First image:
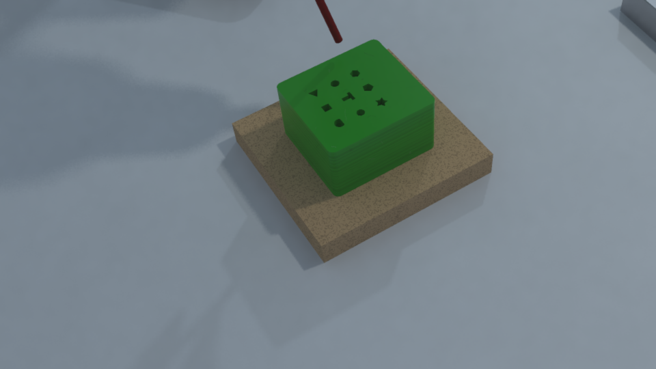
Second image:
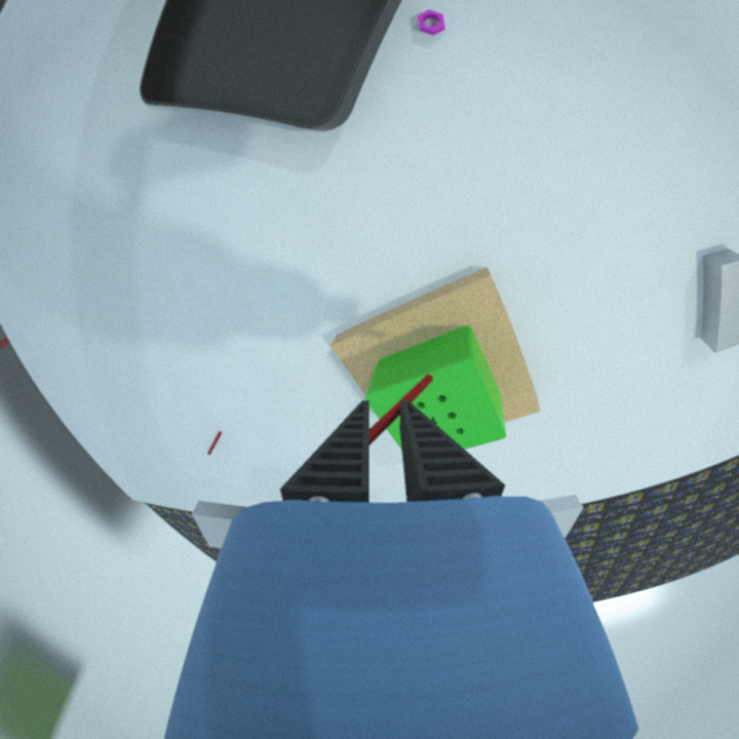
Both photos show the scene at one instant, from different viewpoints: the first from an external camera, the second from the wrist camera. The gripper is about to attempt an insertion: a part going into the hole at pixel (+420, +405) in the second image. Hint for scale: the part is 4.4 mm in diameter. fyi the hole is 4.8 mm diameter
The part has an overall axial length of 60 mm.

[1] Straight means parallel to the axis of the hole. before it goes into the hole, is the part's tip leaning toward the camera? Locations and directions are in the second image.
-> no
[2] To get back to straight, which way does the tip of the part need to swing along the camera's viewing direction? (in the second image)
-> Toward the camera
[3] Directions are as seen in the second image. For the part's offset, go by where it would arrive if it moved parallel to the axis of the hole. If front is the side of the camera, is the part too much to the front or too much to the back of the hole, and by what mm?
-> Too much to the front, 24.6 mm.
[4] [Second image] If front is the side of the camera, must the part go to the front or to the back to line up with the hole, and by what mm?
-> To the back, 24.6 mm.
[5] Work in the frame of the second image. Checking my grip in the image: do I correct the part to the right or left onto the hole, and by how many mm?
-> Left, 2.5 mm
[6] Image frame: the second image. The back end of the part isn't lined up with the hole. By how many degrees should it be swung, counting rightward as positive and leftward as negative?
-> +19°
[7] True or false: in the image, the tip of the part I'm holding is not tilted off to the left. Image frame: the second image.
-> True
